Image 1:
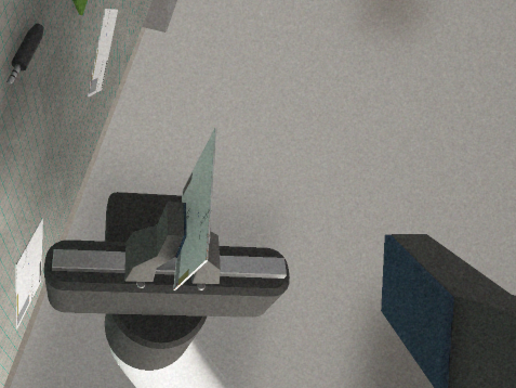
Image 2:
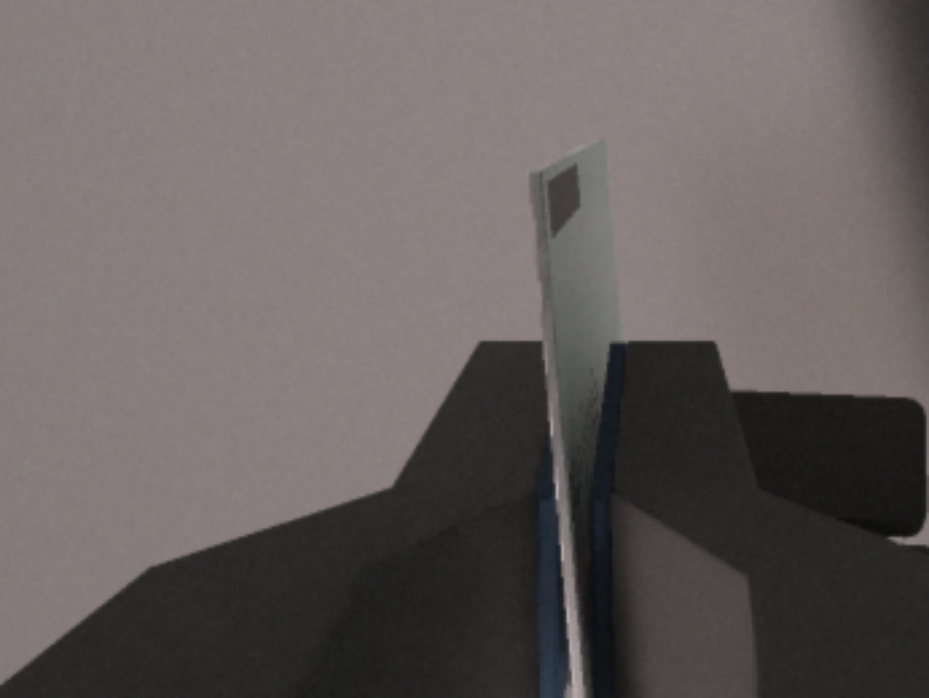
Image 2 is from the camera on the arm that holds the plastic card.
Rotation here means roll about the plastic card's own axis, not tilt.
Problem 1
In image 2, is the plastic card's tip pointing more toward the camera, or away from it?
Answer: Away
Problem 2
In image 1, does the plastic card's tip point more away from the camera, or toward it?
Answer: Toward
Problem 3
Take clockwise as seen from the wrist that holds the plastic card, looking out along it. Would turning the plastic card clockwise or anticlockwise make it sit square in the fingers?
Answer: Clockwise
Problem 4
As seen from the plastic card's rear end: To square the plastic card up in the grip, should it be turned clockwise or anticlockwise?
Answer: Clockwise
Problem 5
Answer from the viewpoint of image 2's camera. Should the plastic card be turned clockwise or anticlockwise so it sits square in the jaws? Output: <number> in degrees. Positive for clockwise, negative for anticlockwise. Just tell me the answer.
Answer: 5
